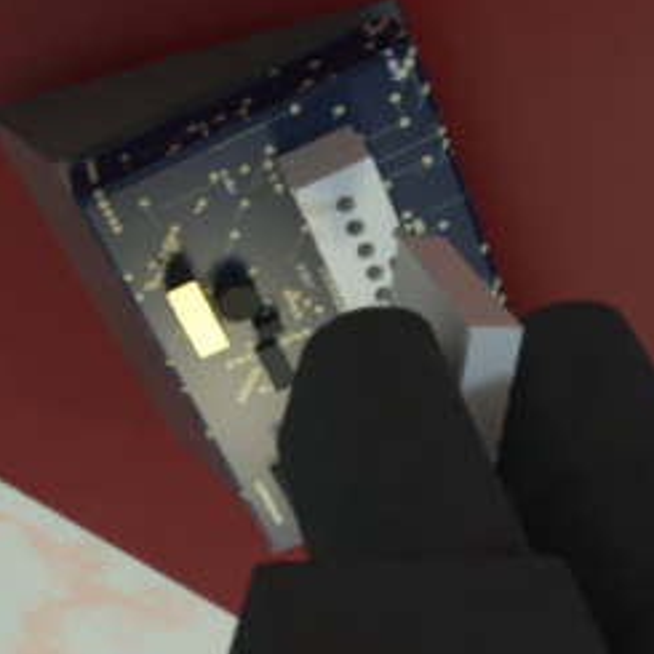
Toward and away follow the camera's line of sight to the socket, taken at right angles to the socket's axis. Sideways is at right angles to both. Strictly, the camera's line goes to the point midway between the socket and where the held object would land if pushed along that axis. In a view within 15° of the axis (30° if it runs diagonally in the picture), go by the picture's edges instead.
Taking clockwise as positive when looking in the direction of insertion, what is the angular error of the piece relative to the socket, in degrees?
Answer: 28.3°
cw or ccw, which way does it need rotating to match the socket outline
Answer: ccw
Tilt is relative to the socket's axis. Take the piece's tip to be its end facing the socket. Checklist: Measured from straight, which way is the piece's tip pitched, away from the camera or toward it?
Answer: The tip is pitched 11.7° away from the camera.
